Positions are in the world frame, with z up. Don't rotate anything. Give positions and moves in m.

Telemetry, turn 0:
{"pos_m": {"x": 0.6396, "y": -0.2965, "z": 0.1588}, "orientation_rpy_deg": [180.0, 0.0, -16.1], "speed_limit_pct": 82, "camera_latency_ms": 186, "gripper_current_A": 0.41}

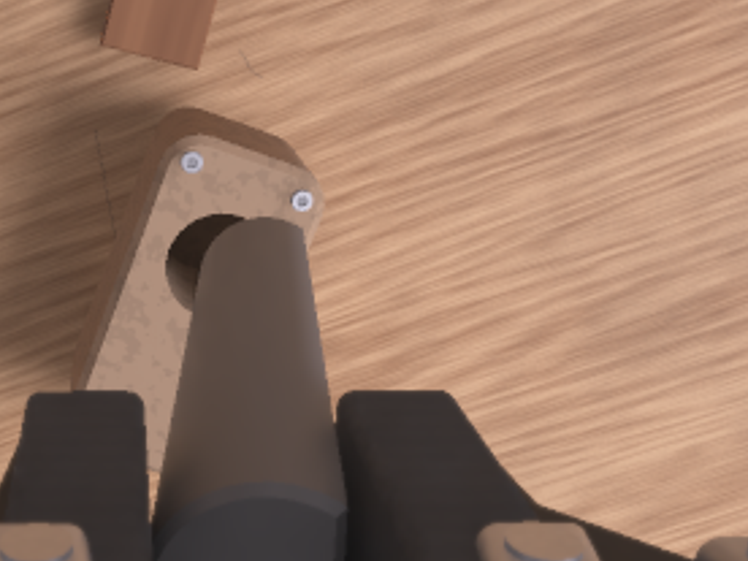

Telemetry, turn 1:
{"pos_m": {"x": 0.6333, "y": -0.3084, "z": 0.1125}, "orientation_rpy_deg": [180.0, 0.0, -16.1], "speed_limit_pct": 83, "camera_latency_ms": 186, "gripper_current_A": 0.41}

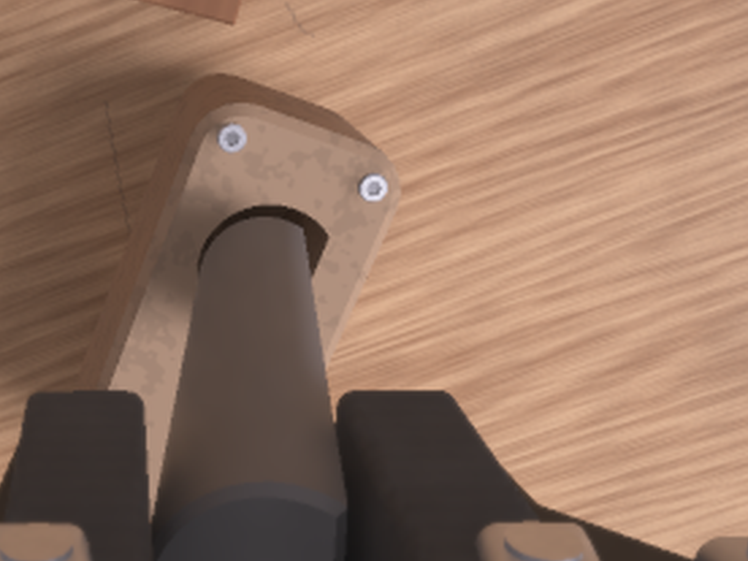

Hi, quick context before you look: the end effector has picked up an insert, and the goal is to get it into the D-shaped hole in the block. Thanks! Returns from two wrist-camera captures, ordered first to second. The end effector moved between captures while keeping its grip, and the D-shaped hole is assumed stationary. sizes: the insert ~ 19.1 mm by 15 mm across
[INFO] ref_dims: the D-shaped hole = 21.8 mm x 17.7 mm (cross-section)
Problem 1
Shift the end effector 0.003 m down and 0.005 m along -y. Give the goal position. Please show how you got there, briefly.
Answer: Now at {"x": 0.6333, "y": -0.3084, "z": 0.1125}
Move by {"x": 0.0000, "y": -0.0050, "z": -0.0030}
x: 0.6333 + 0.0000 = 0.6333
y: -0.3084 - 0.0050 = -0.3134
z: 0.1125 - 0.0030 = 0.1095
Final answer: {"x": 0.6333, "y": -0.3134, "z": 0.1095}
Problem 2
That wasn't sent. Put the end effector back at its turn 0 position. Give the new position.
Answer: {"x": 0.6396, "y": -0.2965, "z": 0.1588}
